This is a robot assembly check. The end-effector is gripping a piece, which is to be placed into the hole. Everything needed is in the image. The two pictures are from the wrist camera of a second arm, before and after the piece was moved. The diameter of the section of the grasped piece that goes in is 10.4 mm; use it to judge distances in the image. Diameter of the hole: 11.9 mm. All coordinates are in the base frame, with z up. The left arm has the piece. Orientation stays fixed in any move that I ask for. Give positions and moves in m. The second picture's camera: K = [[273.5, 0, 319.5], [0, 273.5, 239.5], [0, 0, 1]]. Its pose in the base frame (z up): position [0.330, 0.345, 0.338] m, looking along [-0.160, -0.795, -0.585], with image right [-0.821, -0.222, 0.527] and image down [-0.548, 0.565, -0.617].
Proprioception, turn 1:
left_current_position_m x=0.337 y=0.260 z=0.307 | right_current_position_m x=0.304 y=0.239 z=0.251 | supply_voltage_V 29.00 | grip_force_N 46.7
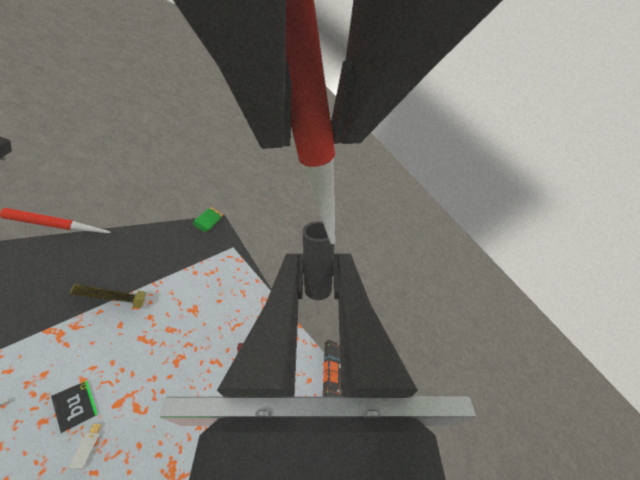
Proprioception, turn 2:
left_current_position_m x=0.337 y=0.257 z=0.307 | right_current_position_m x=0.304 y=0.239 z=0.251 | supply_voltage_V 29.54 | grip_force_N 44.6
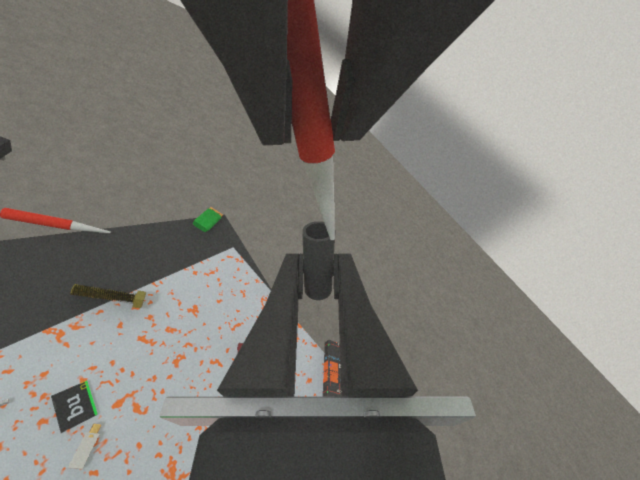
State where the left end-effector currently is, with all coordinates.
x=0.337 y=0.257 z=0.307
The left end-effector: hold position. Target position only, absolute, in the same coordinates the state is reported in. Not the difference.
x=0.337 y=0.257 z=0.307
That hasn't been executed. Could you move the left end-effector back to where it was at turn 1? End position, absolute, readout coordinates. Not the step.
x=0.337 y=0.260 z=0.307
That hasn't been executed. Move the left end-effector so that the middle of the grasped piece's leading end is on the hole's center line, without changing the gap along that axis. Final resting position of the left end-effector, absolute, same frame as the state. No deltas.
x=0.344 y=0.251 z=0.303
